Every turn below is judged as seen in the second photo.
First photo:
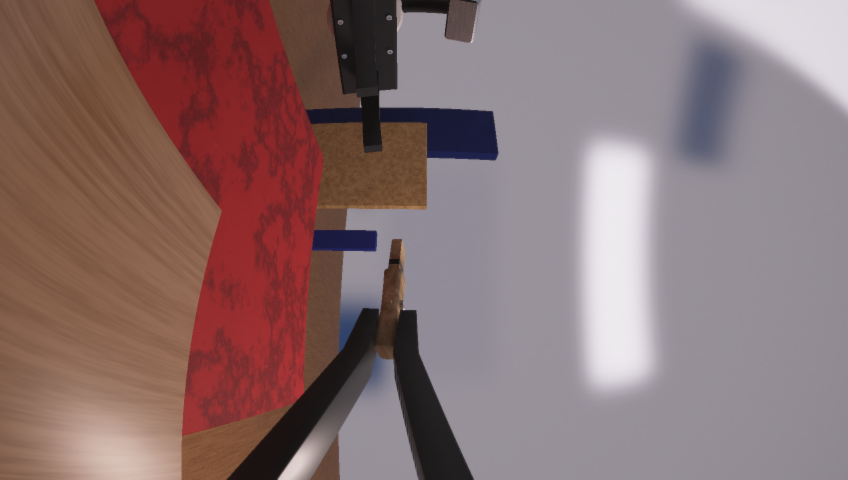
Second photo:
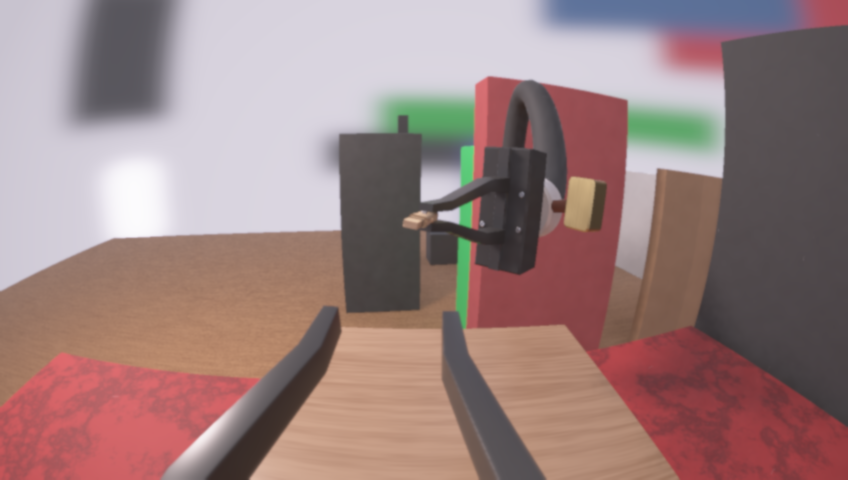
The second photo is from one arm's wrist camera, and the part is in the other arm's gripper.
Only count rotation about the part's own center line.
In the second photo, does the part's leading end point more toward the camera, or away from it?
toward
